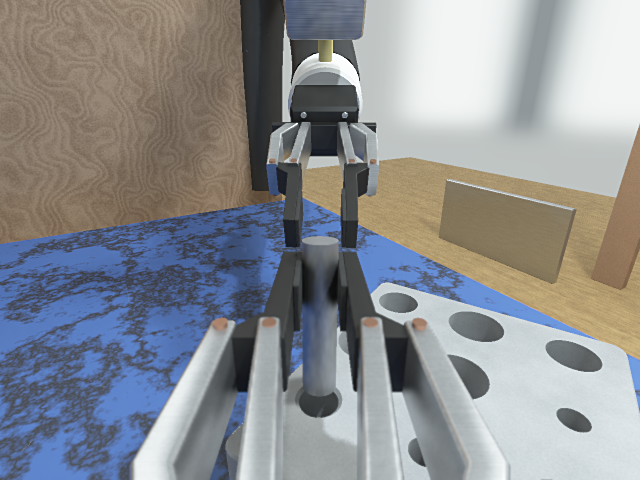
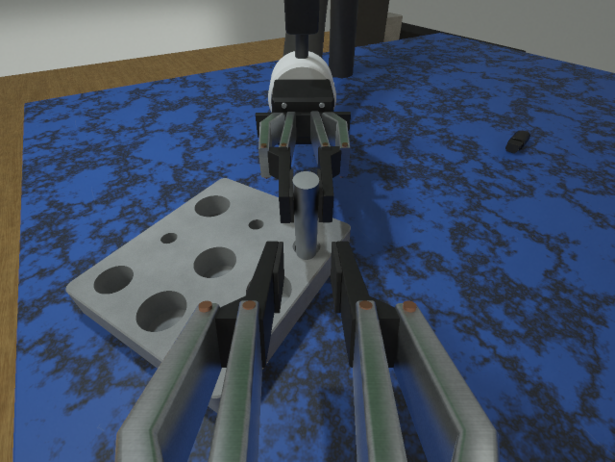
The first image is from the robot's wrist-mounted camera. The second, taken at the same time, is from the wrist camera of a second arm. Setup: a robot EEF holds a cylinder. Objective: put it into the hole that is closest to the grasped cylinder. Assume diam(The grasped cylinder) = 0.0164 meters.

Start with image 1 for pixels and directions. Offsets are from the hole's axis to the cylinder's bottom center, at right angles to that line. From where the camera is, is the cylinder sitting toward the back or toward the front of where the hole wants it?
back
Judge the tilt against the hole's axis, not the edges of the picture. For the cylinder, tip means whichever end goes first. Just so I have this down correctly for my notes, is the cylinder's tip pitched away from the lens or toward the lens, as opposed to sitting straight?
Toward
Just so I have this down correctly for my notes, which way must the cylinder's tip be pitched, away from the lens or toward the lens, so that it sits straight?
Away
